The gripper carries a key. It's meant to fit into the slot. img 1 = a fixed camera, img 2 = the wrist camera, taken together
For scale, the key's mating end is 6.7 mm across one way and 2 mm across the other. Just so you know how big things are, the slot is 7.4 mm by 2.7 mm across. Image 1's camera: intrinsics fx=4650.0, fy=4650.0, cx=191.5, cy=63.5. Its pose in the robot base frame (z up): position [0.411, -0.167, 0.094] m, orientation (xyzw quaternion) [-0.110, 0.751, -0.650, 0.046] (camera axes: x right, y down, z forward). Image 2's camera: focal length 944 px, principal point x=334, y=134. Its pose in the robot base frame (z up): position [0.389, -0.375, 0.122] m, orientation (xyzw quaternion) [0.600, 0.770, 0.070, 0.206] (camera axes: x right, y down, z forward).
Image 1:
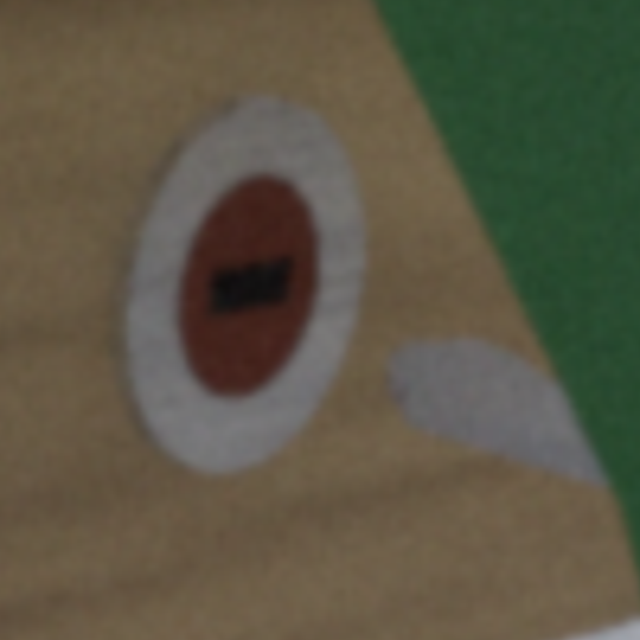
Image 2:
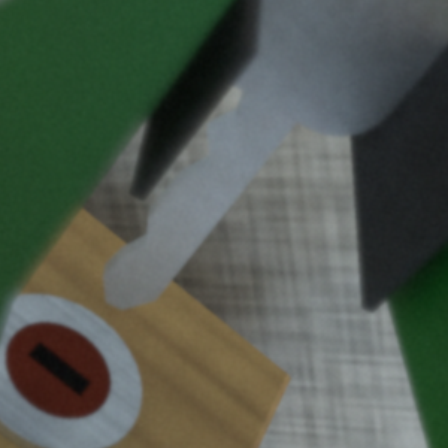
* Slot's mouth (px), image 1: x=249, y=286
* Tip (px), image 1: x=398, y=367
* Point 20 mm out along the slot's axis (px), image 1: x=550, y=356
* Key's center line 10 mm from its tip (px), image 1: x=553, y=414
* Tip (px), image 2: x=115, y=300
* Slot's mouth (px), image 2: x=59, y=368
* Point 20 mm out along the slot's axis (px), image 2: x=151, y=255
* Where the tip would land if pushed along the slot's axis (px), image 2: x=70, y=355
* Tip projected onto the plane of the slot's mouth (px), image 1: x=247, y=331
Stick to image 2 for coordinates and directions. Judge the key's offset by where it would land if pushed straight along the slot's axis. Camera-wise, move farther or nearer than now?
Nearer
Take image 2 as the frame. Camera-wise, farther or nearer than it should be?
Farther
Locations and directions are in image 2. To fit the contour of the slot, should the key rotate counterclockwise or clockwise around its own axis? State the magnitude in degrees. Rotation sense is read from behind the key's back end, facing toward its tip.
21 degrees clockwise
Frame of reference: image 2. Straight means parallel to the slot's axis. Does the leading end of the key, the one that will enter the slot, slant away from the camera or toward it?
toward
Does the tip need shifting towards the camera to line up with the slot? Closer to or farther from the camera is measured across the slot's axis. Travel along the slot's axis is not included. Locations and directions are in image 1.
Yes
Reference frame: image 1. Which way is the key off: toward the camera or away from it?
Away from the camera, 0.7 mm.
